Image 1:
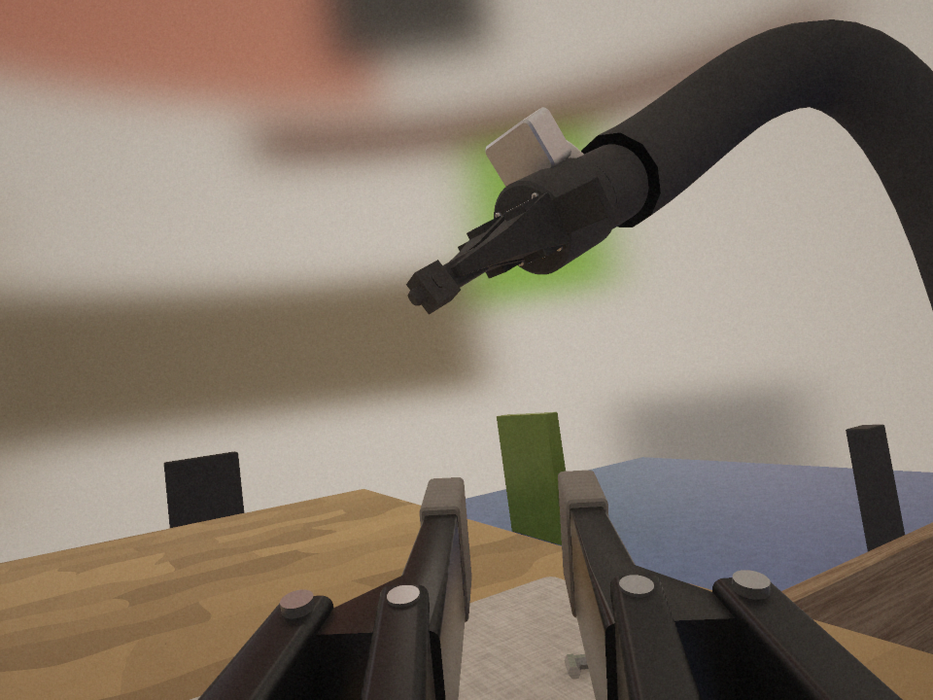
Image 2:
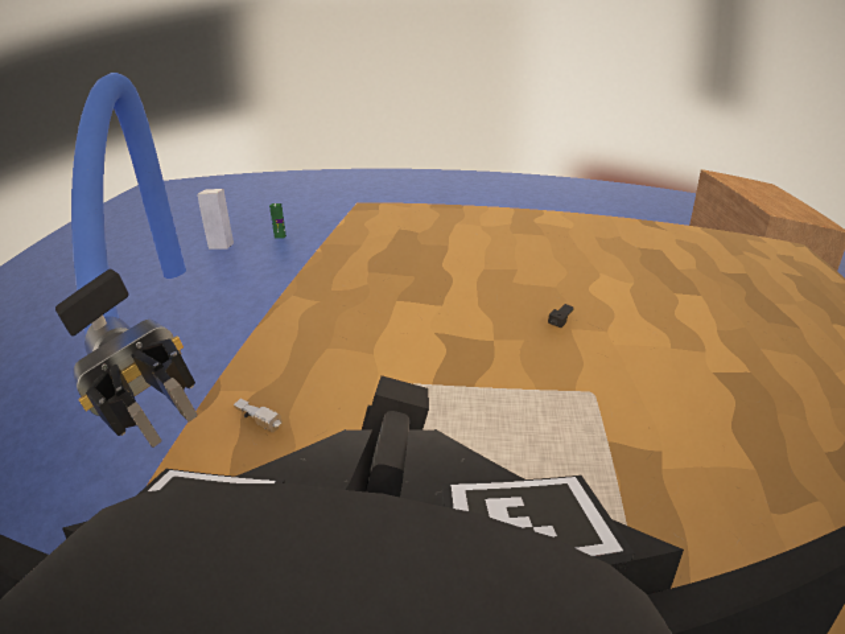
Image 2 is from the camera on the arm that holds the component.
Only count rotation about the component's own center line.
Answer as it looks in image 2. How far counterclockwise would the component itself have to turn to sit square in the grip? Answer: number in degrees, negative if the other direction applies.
16

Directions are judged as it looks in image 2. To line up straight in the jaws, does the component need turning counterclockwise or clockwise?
counterclockwise
